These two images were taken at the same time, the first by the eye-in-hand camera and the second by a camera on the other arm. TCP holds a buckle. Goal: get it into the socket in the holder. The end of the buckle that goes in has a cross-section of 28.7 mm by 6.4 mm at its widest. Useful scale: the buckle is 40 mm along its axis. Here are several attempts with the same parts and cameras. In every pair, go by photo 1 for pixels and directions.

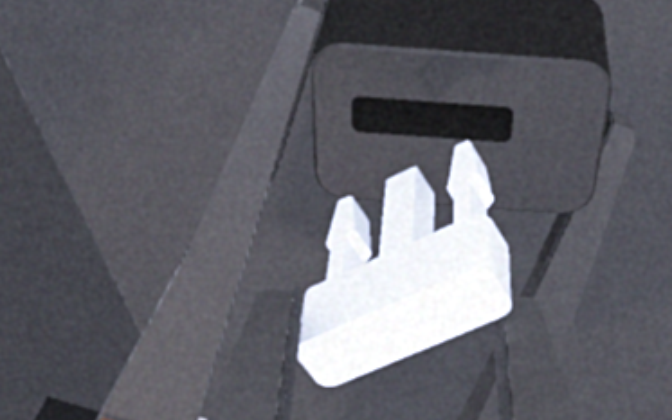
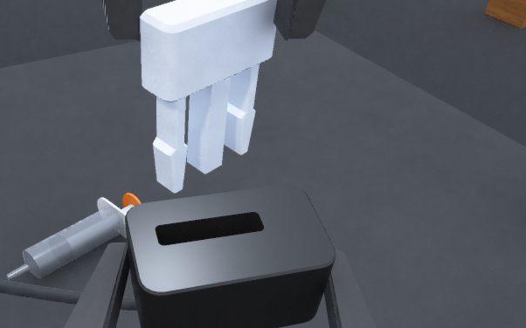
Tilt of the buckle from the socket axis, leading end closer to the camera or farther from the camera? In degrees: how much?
farther, 3°
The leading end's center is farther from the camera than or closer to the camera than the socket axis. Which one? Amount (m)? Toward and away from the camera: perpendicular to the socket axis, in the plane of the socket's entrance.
closer, 0.001 m
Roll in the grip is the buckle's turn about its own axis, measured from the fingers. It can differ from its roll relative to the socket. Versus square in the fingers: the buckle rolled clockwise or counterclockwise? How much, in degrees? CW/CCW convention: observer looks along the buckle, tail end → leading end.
counterclockwise, 31°
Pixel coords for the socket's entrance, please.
(432,119)
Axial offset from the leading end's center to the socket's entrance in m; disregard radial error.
0.023 m

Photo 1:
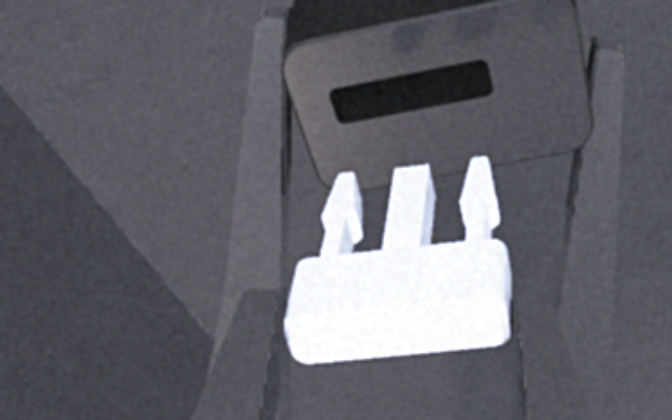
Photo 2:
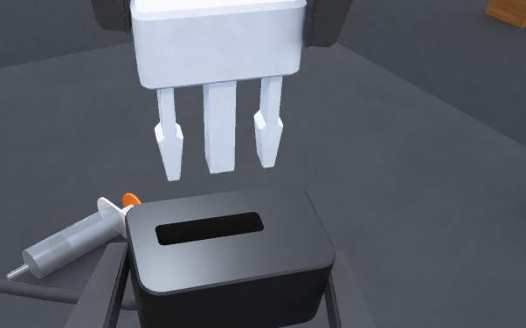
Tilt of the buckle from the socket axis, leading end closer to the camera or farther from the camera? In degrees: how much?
farther, 1°
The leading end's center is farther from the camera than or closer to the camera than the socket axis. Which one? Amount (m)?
farther, 0.003 m
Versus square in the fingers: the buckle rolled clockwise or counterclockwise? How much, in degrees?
counterclockwise, 13°
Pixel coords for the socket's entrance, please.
(411,92)
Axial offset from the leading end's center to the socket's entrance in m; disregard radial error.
0.025 m

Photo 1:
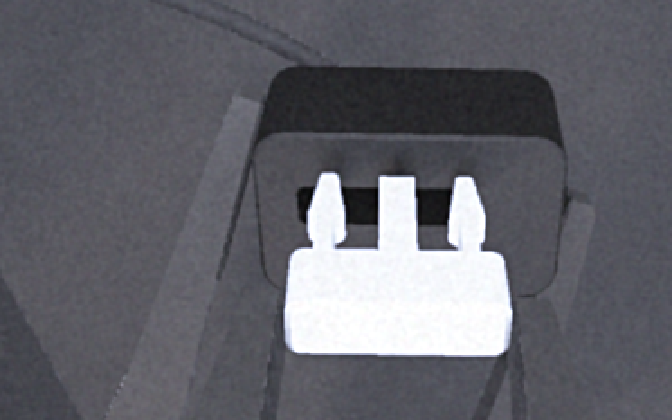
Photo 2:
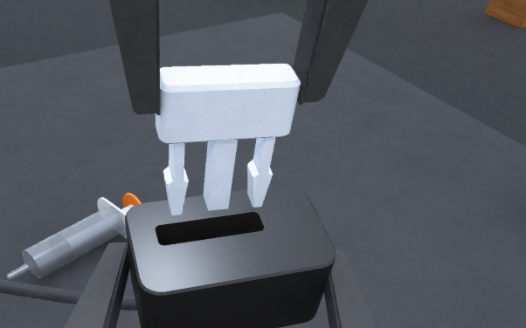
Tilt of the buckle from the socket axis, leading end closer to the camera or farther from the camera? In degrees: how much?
0°
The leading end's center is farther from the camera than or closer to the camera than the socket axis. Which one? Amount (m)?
closer, 0.005 m
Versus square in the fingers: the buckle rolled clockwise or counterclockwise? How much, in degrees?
0°
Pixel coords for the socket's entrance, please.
(382,206)
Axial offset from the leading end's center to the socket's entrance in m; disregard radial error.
0.004 m
